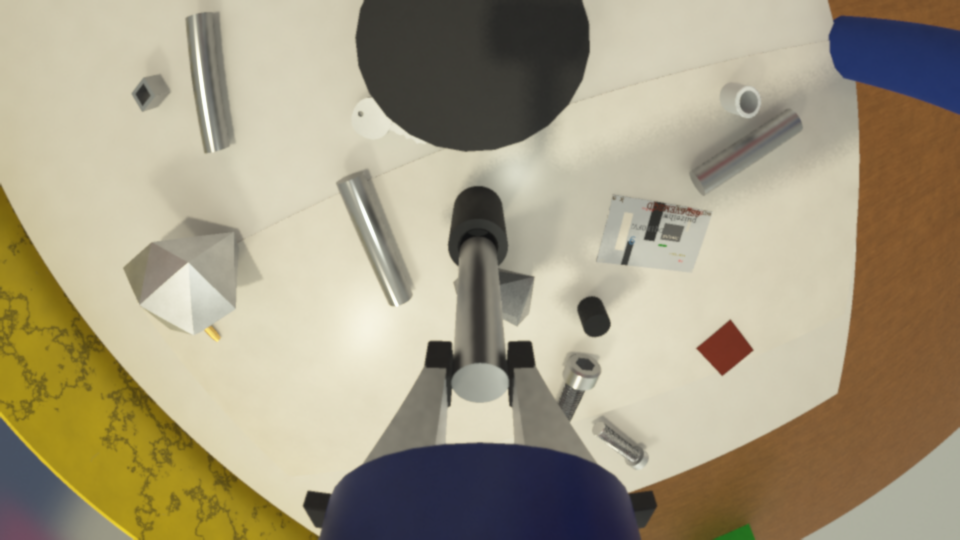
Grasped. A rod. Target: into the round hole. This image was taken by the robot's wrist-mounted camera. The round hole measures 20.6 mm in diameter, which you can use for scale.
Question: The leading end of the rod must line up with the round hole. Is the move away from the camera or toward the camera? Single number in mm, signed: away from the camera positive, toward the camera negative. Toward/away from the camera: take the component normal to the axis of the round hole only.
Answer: 0.0

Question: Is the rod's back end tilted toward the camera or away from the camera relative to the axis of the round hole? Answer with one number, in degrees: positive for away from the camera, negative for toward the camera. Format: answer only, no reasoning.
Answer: 1

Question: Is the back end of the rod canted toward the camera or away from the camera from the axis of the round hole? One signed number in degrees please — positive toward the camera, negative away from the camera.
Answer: -1

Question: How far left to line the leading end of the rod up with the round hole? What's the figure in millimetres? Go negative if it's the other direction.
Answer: 0.0
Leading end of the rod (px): (478, 253)
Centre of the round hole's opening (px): (478, 246)
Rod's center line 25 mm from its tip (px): (478, 276)
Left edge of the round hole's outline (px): (459, 246)
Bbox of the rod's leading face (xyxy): [459, 236, 496, 269]
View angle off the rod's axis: 28 degrees
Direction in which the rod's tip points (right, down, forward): [-0.01, -0.50, 0.87]
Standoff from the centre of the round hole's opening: 8.0 mm
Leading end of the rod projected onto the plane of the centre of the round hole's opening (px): (478, 246)
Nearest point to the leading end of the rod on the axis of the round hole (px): (477, 253)
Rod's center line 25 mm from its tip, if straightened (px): (477, 276)
